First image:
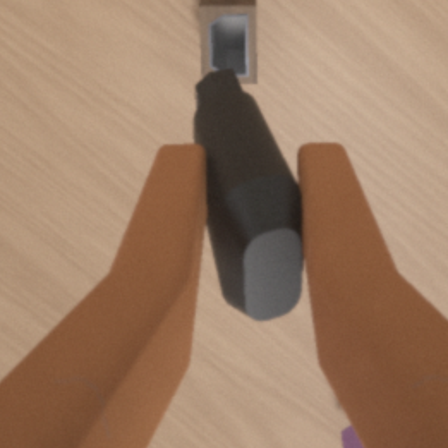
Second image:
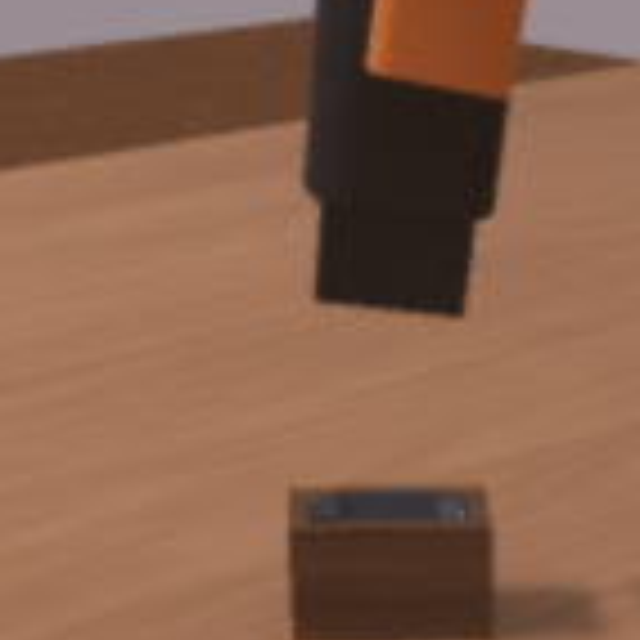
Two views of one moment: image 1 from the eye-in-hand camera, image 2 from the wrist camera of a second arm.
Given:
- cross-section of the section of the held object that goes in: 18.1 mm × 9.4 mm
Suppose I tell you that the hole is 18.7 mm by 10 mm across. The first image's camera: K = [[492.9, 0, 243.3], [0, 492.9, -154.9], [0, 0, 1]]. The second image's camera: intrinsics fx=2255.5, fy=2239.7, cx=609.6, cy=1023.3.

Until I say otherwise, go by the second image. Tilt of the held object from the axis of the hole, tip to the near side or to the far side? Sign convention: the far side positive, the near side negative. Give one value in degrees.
15
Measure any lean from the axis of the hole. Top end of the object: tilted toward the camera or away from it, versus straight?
Toward
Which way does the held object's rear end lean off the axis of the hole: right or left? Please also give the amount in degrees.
right, 7°
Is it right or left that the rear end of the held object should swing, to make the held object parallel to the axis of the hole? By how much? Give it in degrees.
left, 7°
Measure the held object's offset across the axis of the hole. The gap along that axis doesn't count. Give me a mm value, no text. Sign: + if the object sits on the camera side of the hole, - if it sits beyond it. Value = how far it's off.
-2.4
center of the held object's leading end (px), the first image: [214, 106]
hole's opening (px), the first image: [228, 45]
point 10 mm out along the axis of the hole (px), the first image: [227, 67]
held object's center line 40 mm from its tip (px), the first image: [263, 245]
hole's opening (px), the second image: [389, 507]
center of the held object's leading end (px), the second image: [388, 292]
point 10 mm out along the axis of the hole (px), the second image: [386, 429]
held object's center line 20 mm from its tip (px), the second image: [405, 134]
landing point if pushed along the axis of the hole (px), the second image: [394, 500]
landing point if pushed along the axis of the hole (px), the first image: [220, 43]
